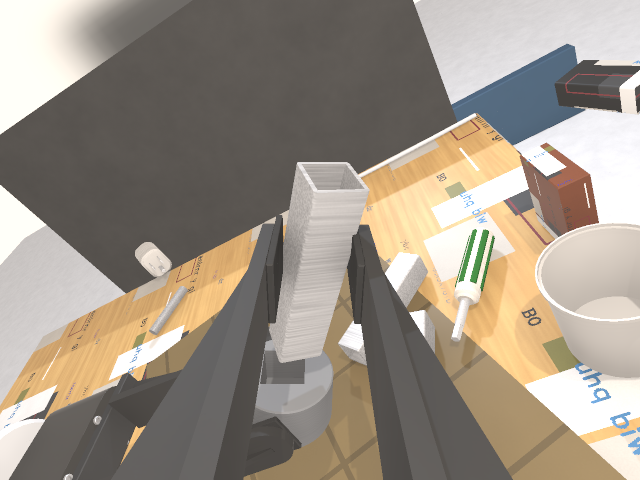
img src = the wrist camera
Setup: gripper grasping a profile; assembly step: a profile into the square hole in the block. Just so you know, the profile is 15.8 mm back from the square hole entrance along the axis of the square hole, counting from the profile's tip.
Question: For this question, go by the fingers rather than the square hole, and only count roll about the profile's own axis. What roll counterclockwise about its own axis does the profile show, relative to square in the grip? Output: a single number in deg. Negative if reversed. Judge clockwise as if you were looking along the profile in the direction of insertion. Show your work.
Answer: Across its tip, its midline runs from (273, 345) to (314, 338)
Square in the fingers, that would run from (273, 339) to (316, 344)
So it's rolled about 20° counterclockwise
Answer: 20

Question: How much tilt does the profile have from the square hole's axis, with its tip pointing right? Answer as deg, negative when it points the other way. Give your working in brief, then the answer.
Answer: Tip at (294, 341)
50 mm back along its center line: (313, 259)
If it were straight, that would be at (292, 250)
The difference has a component of 20.3 px right
At about 2.54 px/mm, that's 20.3 / 2.54 = 8.0 mm
Its tail end leans asin(8.0 / 50) = 9° that way, so its tip points left
Answer: -9

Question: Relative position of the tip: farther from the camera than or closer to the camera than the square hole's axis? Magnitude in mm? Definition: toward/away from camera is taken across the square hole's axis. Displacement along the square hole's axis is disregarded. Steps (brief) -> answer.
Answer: Tip at (294, 341), square hole at (283, 366)
Gap along the axis ≈ 15.8 mm
Pushed straight in, it lands at (295, 365)
Its miss has a component of 0.5 px farther from the camera
Scale that way ≈ 1.63 px/mm
Offset = 0.5 / 1.63 = 0.3 mm
Answer: 0.3 mm farther

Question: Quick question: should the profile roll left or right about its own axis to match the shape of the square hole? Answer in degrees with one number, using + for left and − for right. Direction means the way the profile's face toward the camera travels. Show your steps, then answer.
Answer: Across its tip, its midline runs from (273, 345) to (314, 338)
Matched to the square hole, that would run from (273, 338) to (316, 344)
So it's rolled about 20° right
Answer: 20

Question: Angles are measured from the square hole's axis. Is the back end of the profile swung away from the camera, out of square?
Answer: No

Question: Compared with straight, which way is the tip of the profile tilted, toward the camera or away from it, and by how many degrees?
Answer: Away from the camera, 6°

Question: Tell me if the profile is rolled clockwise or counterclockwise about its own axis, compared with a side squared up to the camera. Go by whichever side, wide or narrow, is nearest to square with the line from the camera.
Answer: Counterclockwise

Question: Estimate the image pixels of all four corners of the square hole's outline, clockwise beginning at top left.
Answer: (264, 350), (305, 350), (304, 384), (259, 383)

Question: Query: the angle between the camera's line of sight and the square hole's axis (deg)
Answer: 42

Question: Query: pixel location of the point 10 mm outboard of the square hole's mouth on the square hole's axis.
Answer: (283, 351)

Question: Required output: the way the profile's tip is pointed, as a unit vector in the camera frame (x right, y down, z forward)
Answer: [-0.18, 0.78, 0.60]

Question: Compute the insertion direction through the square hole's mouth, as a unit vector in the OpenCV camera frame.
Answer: [-0.01, 0.85, 0.53]

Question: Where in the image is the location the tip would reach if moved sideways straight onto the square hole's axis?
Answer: (282, 342)

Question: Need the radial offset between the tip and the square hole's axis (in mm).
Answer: 5.6
